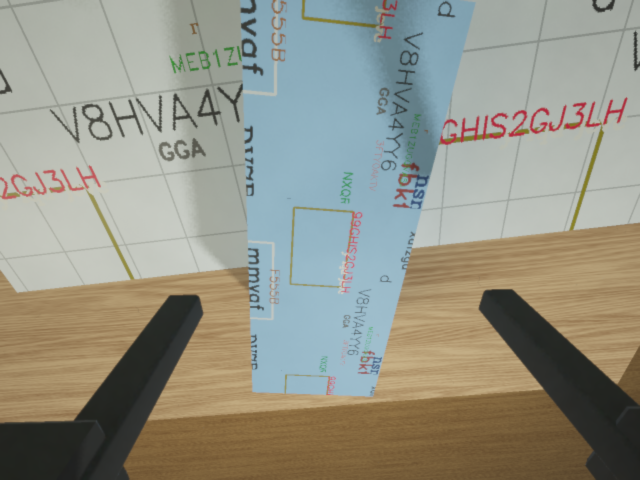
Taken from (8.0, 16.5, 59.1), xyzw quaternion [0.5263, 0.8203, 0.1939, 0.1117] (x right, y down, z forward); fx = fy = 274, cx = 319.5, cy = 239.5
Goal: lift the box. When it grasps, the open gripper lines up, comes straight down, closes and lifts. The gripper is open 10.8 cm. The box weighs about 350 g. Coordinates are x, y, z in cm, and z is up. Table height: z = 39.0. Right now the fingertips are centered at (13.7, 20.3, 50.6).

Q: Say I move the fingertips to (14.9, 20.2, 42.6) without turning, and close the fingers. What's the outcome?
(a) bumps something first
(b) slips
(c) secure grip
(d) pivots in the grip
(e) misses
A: c
